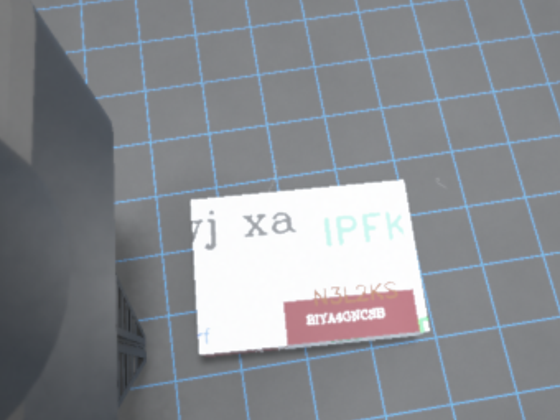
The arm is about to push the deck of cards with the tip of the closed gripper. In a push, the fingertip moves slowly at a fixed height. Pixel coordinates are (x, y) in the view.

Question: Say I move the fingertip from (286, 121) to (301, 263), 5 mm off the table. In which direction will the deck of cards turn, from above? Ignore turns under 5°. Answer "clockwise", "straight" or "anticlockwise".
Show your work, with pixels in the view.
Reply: In the view, it goes mostly down.
The center of mass is at (305, 268).
The push's line passes through the center of mass.
Pushing down, through the center of mass, slides it with almost no turn.
Answer: straight
